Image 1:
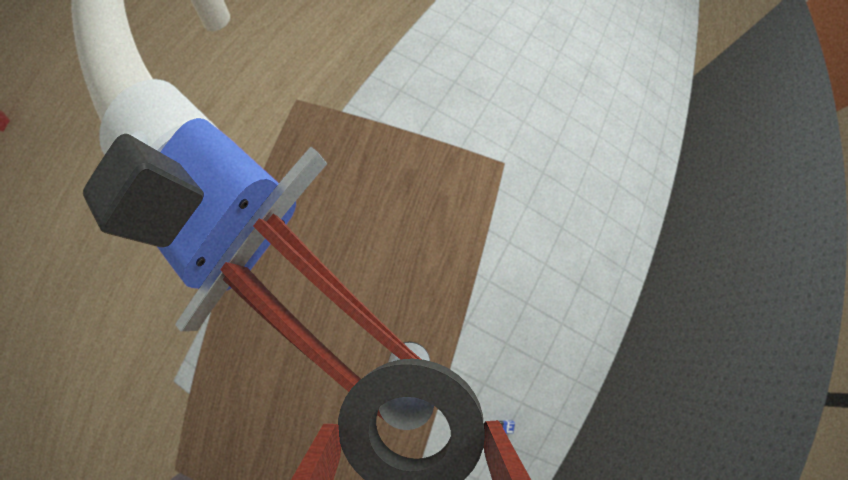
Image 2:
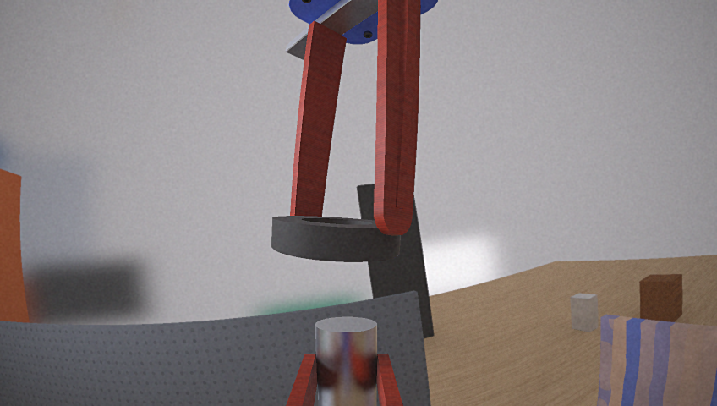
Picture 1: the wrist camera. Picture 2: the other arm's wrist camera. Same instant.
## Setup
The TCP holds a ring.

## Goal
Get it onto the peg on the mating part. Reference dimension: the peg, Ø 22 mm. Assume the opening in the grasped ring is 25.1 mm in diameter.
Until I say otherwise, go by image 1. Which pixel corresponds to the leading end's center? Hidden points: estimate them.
(413, 424)
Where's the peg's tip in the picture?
(406, 404)
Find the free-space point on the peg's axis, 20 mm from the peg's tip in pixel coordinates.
(404, 422)
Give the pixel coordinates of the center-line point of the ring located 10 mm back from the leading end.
(409, 435)
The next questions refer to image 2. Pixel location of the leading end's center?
(335, 249)
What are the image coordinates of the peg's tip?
(346, 324)
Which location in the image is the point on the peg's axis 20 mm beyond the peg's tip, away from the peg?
(345, 268)
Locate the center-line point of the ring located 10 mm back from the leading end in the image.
(336, 221)
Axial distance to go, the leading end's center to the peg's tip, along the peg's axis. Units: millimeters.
26.9 mm
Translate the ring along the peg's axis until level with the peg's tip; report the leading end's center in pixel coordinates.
(336, 323)
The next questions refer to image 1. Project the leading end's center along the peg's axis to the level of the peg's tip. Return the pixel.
(414, 400)
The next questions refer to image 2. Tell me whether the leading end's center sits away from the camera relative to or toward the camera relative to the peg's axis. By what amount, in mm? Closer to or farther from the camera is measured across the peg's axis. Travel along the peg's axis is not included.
1.3 mm away
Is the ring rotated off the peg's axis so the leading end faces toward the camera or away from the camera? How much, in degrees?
7° away
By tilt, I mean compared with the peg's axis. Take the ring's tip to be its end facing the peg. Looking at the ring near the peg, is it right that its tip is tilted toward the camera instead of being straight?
No
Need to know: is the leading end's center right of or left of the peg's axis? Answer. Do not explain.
left
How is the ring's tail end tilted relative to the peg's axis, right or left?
right
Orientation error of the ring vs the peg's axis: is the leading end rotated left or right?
left
